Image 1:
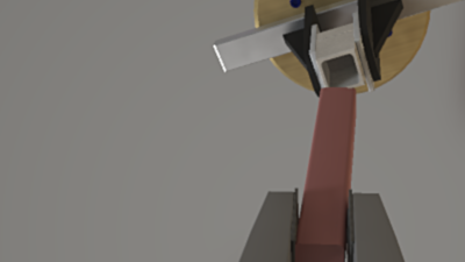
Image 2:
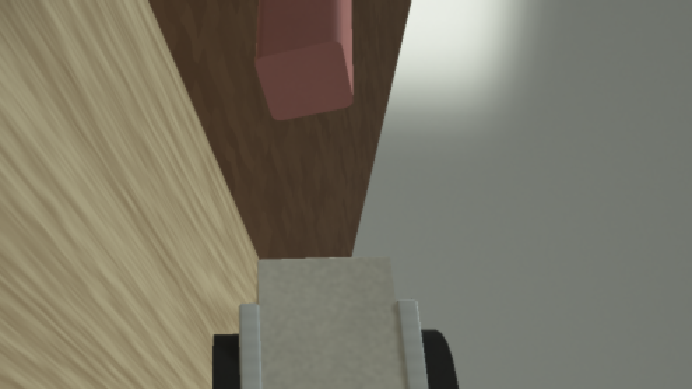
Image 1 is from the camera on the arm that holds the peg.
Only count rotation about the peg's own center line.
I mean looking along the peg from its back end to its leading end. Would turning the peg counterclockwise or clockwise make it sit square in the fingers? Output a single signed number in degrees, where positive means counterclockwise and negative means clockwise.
-2.5
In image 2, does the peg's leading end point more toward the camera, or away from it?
toward
